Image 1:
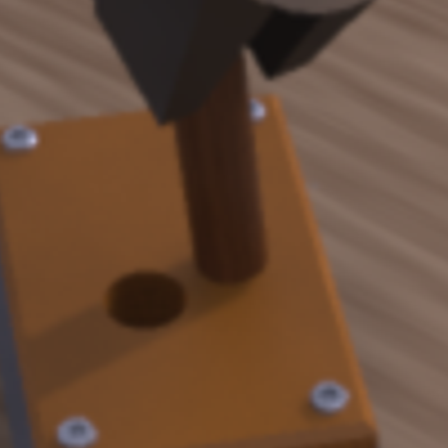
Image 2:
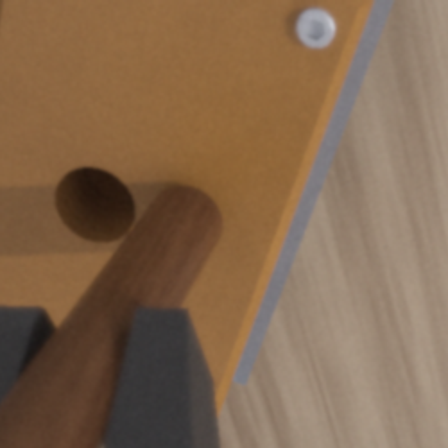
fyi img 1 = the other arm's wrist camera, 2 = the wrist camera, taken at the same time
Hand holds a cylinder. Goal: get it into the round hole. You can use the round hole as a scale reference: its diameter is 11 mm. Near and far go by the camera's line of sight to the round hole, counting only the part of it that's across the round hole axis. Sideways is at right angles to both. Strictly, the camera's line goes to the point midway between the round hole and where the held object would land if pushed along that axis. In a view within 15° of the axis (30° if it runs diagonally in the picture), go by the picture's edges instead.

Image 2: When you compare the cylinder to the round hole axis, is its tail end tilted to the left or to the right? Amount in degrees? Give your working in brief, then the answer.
Tip at (186, 220)
50 mm back along its center line: (55, 421)
If it were straight, that would be at (81, 433)
The difference has a component of 28.6 px to the left
At about 10.82 px/mm, that's 28.6 / 10.82 = 2.6 mm
Its tail end leans asin(2.6 / 50) = 3° that way, so its tip points to the right
Final answer: Left, 3 deg
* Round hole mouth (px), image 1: (145, 299)
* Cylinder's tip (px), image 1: (231, 258)
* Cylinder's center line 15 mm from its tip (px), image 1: (218, 165)
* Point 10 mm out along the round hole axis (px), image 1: (138, 239)
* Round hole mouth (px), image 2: (95, 205)
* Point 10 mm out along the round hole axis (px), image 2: (73, 236)
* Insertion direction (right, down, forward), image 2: [0.04, -0.57, 0.82]
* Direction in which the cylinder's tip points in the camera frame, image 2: [0.08, -0.55, 0.83]
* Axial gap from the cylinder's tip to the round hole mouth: 1.7 mm
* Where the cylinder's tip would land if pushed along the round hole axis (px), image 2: (189, 215)
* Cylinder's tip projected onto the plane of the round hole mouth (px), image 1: (232, 268)
